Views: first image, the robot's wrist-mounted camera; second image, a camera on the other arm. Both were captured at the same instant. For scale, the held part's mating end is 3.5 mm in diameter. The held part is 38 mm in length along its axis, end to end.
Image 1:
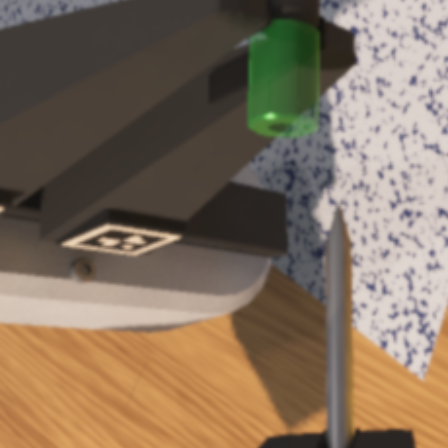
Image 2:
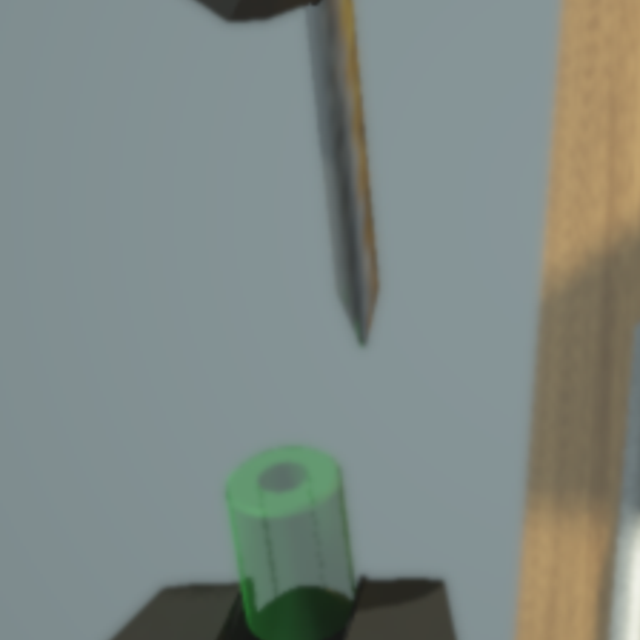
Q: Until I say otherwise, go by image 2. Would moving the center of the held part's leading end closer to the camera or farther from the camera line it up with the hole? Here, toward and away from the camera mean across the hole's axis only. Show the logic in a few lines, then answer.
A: Image 2: tip at (363, 346), hole at (283, 477)
Image 1: tip at (338, 205), hole at (283, 127)
Let g be the gap along the axis, d the offset away from image 2's camera, and s the offset to the right in image 2
s ≈ 7.7 mm
In image 2 it looks 9.2 mm out along the axis: 0.81 g + 0.58 d - 0.02 s = 9.2
In image 1 it looks 10.5 mm out along the axis: 0.95 g - 0.28 d + 0.14 s = 10.5
Solving: g = 10.4 mm, d = 1.6 mm
=> closer
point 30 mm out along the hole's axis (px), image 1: (279, 349)
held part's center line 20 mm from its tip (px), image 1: (339, 352)
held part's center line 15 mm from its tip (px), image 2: (346, 179)
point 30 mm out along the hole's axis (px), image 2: (234, 143)
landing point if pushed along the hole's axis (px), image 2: (374, 450)
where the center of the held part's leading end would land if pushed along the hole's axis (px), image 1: (338, 134)
